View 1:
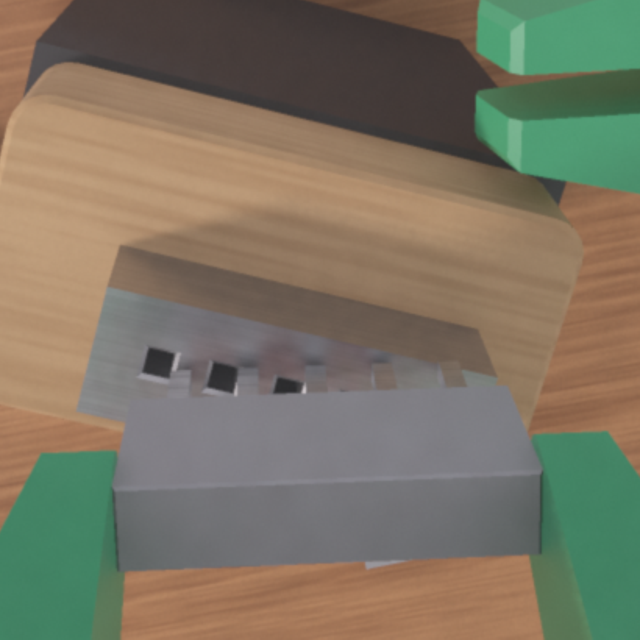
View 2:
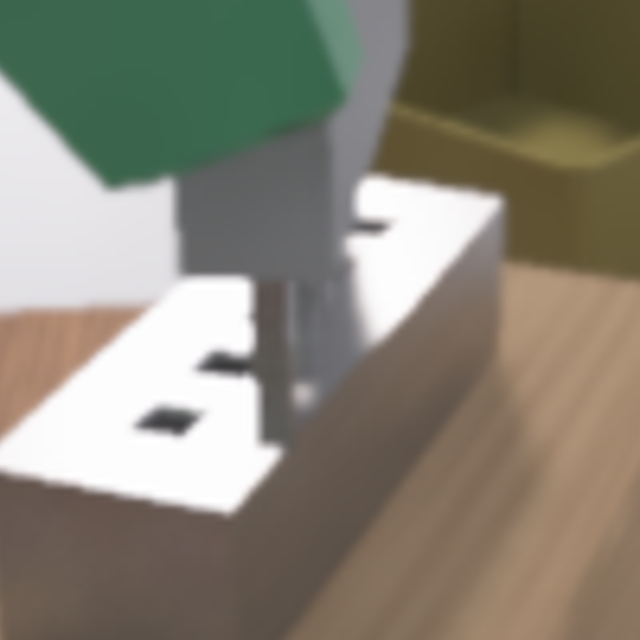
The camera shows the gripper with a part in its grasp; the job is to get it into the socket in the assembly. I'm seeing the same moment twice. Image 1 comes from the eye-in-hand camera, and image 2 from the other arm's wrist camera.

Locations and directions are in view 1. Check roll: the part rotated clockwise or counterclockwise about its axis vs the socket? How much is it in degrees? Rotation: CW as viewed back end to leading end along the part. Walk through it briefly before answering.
Across its leading end, its midline runs from (171, 379) to (458, 369)
Matched to the socket, that would run from (175, 342) to (452, 406)
So it's rolled about 16° counterclockwise
So: counterclockwise, 16°
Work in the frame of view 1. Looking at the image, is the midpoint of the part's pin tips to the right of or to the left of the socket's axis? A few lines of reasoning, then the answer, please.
Leading end at (315, 374), socket at (287, 394)
Gap along the axis ≈ 1.0 mm
Pushed straight in, it lands at (314, 370)
Its miss has a component of 28.8 px right
Scale that way ≈ 8.28 px/mm
Offset = 28.8 / 8.28 = 3.5 mm
So: right
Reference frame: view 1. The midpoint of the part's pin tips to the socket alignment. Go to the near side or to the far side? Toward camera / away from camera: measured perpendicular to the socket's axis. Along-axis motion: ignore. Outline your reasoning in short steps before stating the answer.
View 1: leading end at (315, 374), socket at (287, 394)
View 2: leading end at (313, 322), socket at (278, 313)
Let g be the gap along the axis, d the offset away from view 1's camera, and s the offset to the right in view 1
s ≈ 3.5 mm
In view 1 it looks -2.1 mm out along the axis: 0.46 g + 0.89 d - 0.02 s = -2.1
In view 2 it looks -0.8 mm out along the axis: 0.89 g + 0.06 d - 0.44 s = -0.8
Solving: g = 1.0 mm, d = -2.8 mm
So: far side
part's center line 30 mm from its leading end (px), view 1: (329, 518)
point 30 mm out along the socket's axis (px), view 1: (294, 542)
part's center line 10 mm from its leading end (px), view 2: (309, 190)
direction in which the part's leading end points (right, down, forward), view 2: [-0.04, 0.93, 0.36]
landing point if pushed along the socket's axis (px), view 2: (314, 335)
